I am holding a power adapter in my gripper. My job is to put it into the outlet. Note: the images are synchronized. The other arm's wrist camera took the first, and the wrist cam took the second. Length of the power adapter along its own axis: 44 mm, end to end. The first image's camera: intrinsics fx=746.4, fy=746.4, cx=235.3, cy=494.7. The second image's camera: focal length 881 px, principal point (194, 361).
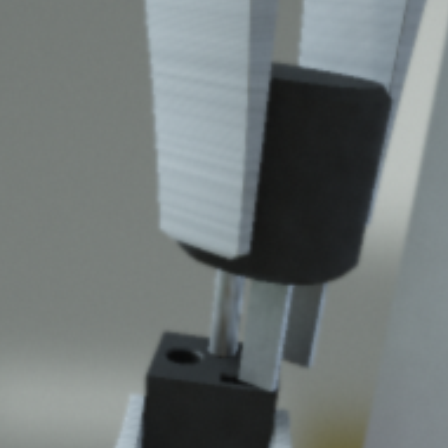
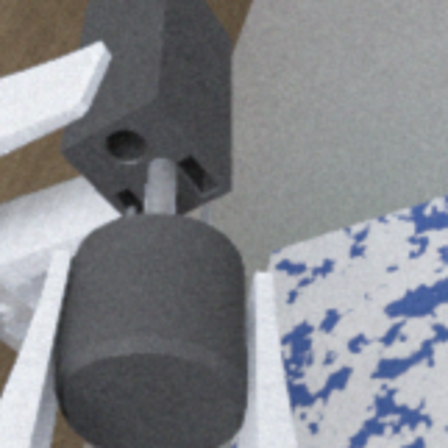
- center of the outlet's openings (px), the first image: (217, 360)
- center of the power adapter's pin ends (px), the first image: (250, 364)
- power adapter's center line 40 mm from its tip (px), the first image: (286, 104)
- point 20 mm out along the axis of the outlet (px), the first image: (231, 242)
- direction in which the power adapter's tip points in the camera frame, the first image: [-0.12, 0.82, 0.56]
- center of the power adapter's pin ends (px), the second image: (167, 195)
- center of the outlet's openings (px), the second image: (147, 172)
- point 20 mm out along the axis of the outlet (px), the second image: (139, 259)
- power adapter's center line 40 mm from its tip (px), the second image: (152, 388)
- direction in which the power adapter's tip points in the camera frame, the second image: [0.03, -0.79, 0.62]
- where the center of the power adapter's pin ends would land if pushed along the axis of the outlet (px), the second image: (167, 195)
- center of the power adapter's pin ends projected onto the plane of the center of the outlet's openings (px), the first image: (250, 365)
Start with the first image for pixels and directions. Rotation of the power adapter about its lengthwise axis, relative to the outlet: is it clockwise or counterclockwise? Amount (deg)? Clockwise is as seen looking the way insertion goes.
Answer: clockwise, 28 deg
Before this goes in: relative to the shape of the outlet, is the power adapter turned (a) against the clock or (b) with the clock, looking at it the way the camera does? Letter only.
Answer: b
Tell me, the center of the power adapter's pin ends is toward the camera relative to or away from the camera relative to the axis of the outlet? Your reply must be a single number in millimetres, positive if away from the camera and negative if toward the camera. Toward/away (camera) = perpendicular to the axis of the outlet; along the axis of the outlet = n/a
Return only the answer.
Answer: -0.2
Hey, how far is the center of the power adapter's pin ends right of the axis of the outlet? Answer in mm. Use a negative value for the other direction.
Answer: 5.7
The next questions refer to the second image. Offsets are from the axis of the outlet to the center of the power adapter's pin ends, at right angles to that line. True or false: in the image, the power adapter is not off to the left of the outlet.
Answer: True
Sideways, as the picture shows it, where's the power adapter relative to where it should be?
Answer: Too far right
